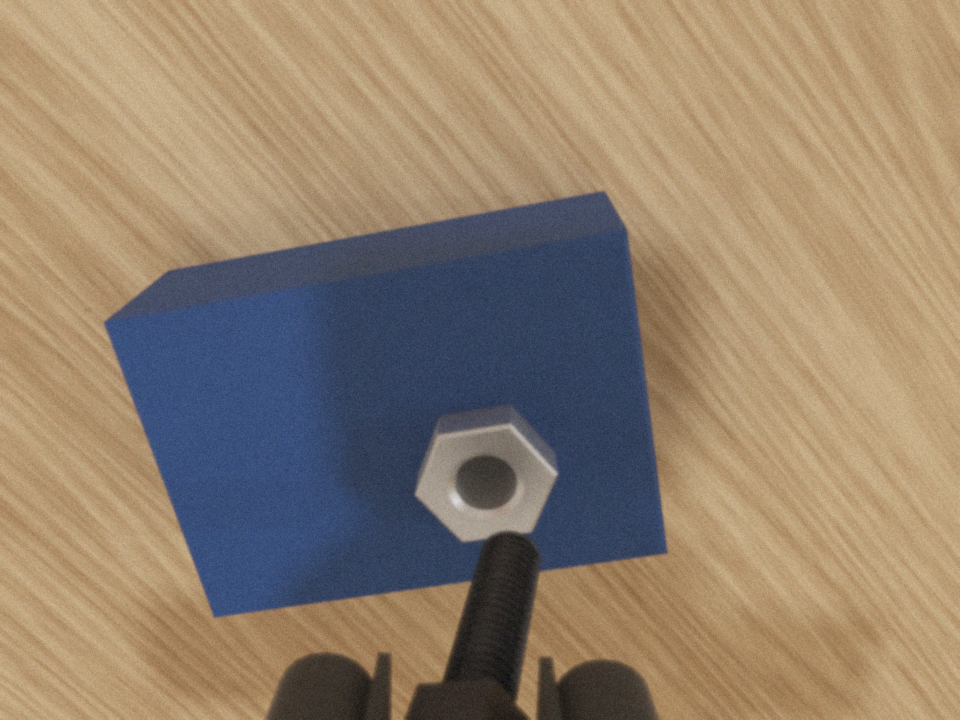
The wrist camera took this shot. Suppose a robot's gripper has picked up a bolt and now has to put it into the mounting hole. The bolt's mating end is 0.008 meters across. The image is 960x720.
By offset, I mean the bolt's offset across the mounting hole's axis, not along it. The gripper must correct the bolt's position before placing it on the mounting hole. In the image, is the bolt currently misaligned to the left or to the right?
To the right

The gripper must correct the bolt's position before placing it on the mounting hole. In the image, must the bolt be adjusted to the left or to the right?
To the left

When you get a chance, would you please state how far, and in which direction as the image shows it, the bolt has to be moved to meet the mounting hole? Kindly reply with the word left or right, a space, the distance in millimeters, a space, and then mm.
left 3.2 mm

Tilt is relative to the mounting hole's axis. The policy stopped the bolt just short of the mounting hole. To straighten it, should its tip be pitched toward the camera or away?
Its tip should be pitched toward the camera.

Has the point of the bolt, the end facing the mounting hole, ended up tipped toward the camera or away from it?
Away from it

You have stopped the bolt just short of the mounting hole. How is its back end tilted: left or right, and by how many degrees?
Left, 8°

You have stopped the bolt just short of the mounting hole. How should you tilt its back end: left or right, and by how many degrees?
Right, 8°

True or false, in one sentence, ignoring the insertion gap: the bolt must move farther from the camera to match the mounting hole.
False, it must not move farther from the camera.
